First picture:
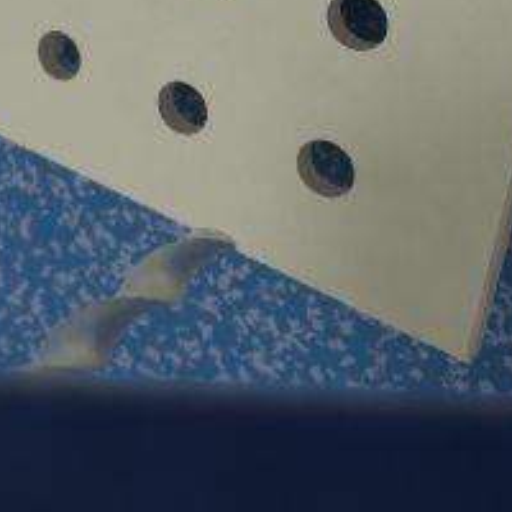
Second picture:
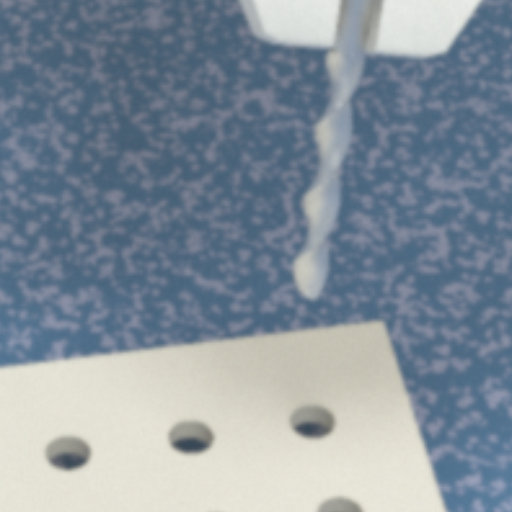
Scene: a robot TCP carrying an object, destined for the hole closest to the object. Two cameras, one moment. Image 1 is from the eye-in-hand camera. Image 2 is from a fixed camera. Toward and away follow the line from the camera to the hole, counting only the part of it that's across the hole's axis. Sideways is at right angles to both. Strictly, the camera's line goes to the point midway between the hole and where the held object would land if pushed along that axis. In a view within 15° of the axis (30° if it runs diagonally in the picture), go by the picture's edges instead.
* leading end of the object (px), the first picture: (212, 239)
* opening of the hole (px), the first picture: (325, 168)
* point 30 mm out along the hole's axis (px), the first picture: (156, 297)
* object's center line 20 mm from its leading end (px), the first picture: (63, 360)
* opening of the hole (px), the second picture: (312, 421)
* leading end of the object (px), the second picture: (306, 287)
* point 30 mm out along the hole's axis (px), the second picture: (328, 239)
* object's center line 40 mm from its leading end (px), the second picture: (352, 11)
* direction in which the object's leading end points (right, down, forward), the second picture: [-0.07, 0.65, 0.76]
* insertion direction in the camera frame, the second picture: [-0.01, 0.65, 0.76]
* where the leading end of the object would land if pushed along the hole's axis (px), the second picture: (295, 422)
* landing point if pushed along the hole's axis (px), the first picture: (332, 150)
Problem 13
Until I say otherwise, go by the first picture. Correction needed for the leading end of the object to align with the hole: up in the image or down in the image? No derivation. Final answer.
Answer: down
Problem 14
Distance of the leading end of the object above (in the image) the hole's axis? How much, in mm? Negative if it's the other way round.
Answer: 1
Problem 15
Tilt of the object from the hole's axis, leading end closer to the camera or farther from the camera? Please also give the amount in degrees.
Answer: closer, 3.1 deg
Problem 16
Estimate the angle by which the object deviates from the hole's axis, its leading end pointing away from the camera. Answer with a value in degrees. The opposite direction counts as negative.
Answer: -3.1
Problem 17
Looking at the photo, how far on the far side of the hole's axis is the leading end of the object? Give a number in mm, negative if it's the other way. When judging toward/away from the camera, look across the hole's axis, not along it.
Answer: -2
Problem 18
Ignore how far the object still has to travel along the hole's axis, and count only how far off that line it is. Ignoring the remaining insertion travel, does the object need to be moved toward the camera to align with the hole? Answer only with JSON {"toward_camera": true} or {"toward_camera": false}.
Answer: {"toward_camera": false}
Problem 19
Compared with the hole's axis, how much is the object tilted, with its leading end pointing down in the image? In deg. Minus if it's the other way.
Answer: -1.4
